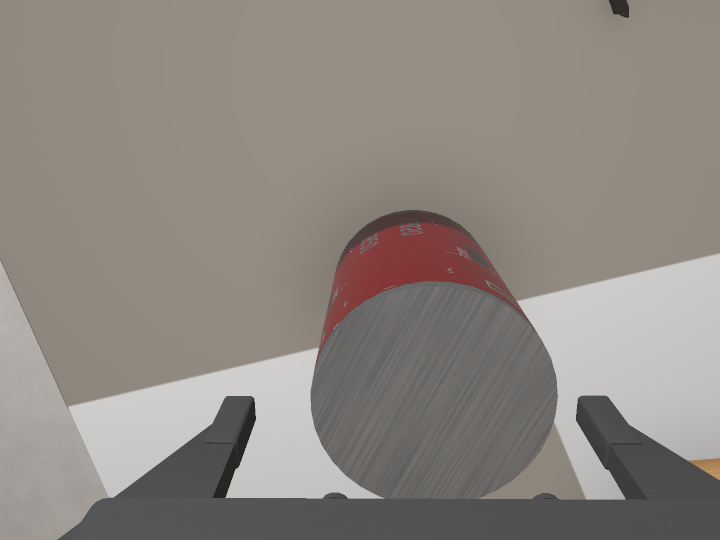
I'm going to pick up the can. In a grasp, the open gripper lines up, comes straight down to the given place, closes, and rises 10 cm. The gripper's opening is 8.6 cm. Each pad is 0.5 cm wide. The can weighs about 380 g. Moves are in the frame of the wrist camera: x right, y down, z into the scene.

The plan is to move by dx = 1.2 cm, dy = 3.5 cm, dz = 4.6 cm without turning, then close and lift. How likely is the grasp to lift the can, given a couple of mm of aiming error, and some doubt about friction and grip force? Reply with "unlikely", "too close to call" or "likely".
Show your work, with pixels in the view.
Open fingertips: [313, 477] and [562, 477]
Their height above the table: 9.3 cm
Way in: clear.
The fingers overlap it by 1.7 cm from their tips.
They only catch its edge, so the first finger pushes it aside.
Answer: unlikely

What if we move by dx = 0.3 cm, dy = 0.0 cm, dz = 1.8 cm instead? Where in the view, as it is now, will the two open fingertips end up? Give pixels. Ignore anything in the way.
[274, 394] and [562, 394]

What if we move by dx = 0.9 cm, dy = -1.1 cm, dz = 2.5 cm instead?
[299, 353] and [576, 352]

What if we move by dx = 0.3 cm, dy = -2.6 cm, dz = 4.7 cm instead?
[286, 302] and [535, 301]

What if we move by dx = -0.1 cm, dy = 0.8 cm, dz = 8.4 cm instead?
[288, 381] and [498, 380]

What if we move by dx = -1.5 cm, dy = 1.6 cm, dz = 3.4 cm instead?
[228, 433] and [492, 433]

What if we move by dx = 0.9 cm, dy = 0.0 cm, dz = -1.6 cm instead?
[280, 424] and [638, 424]

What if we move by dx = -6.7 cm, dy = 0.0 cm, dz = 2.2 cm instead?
[51, 392] and [330, 391]
